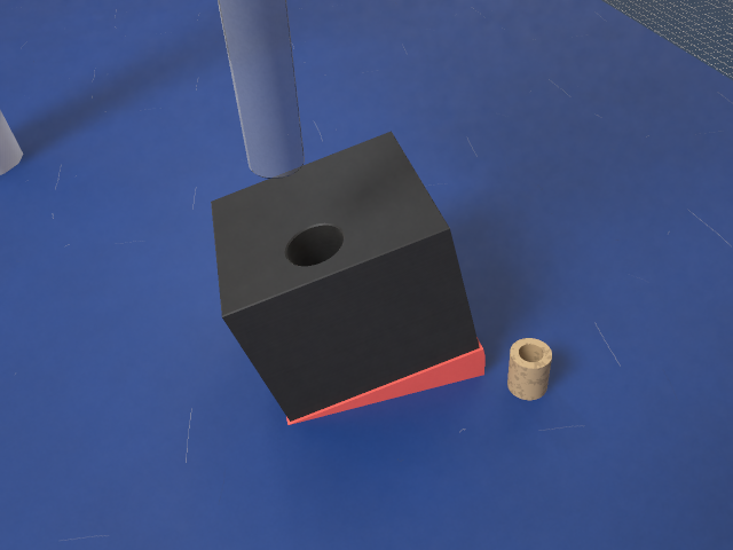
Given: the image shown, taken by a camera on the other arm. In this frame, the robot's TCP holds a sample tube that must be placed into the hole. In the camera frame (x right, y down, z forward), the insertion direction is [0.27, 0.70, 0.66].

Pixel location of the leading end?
[277, 164]

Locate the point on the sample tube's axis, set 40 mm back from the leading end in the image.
[257, 32]

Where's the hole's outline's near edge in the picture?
[322, 261]

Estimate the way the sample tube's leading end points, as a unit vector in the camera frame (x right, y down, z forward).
[0.03, 0.72, 0.69]

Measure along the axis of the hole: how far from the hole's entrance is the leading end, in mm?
34 mm

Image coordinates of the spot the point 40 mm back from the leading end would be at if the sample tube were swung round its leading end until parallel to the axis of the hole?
[220, 38]

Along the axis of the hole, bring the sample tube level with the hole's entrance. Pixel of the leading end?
[313, 245]

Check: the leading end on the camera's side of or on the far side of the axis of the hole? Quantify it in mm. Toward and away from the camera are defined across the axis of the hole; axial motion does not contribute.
Camera's side, 1 mm

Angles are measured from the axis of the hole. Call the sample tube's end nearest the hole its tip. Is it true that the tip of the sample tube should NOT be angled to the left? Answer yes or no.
yes

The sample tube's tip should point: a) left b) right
b

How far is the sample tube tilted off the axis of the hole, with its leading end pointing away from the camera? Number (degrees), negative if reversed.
5

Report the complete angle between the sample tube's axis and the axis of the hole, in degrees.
14 deg
